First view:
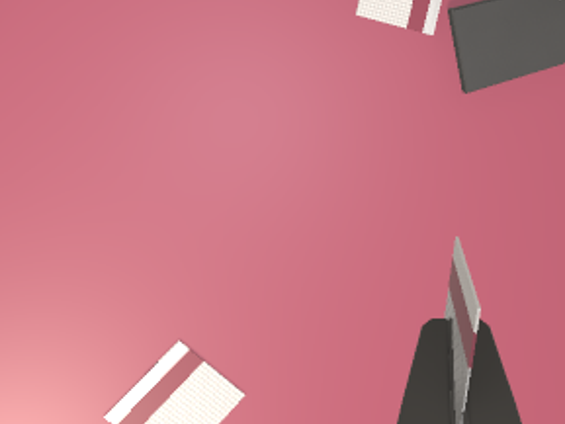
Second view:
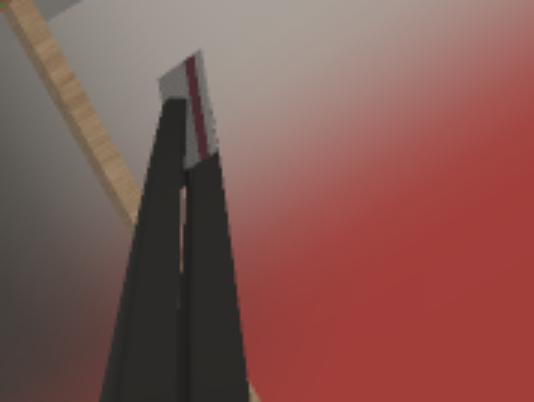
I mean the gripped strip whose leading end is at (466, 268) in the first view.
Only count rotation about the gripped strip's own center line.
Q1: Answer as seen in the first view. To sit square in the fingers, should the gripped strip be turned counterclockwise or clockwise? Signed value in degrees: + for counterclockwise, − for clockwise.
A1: -6

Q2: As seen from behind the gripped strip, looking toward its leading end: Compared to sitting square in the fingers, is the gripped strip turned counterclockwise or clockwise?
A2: Clockwise

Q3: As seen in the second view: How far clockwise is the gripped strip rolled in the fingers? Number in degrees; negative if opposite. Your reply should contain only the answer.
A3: -6

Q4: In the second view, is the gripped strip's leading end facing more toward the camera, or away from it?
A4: Toward

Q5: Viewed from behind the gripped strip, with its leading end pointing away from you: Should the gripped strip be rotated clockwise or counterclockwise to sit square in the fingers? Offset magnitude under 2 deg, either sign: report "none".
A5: Counterclockwise
